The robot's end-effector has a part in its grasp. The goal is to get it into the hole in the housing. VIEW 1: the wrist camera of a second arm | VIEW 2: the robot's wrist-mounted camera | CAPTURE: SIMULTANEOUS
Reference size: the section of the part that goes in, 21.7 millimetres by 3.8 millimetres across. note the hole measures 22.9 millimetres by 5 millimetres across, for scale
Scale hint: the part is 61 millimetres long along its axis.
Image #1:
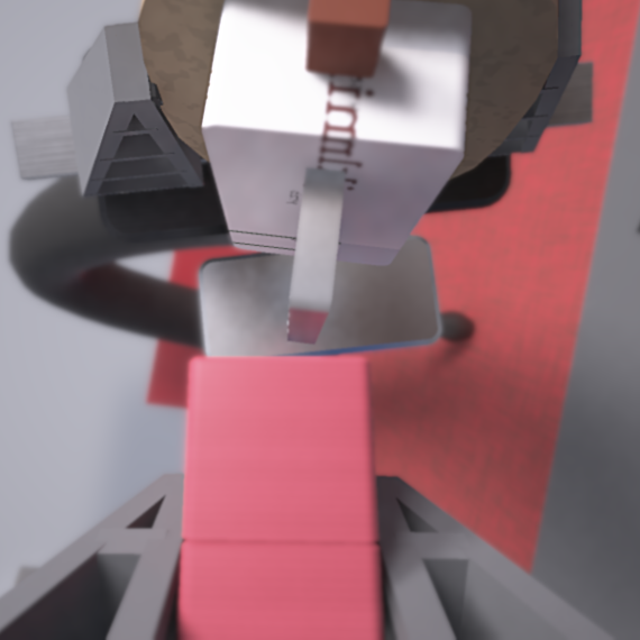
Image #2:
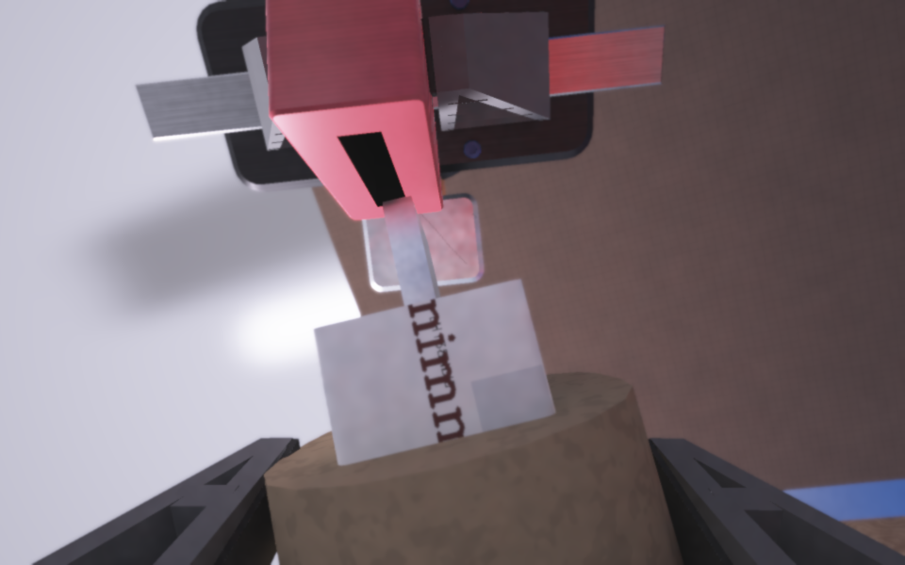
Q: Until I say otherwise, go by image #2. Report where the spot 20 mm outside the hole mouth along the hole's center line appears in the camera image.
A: (390, 321)

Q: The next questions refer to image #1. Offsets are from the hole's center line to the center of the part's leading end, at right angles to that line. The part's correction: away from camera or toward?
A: Away from the camera.

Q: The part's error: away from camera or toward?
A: Toward the camera.

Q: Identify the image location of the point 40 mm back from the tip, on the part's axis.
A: (341, 21)

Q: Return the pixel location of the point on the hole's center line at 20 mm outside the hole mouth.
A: (278, 224)

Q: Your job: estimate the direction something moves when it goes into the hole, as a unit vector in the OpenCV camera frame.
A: [-0.01, 0.96, -0.26]

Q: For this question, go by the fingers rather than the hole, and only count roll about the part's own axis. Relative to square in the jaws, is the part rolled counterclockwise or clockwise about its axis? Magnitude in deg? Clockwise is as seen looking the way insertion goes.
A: clockwise, 1 deg

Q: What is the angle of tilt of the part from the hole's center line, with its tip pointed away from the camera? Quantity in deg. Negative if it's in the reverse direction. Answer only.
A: 2

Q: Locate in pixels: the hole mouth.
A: (279, 380)

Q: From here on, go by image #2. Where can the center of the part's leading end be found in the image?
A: (407, 221)

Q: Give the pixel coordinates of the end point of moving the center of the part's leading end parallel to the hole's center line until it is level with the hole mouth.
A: (404, 188)

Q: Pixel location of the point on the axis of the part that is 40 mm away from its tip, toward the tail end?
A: (472, 503)

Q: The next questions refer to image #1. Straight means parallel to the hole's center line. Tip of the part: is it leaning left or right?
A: Left.

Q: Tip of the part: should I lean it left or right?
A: Right.

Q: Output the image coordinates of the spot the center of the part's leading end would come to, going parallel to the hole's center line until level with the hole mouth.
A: (305, 374)

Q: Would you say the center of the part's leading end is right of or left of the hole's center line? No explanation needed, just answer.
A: right

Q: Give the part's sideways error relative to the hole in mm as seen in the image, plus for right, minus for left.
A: +2.9 mm

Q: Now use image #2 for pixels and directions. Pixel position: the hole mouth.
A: (379, 176)

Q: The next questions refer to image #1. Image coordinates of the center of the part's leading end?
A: (304, 329)

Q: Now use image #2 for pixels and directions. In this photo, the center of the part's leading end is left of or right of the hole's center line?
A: right

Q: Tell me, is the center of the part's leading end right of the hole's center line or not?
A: yes
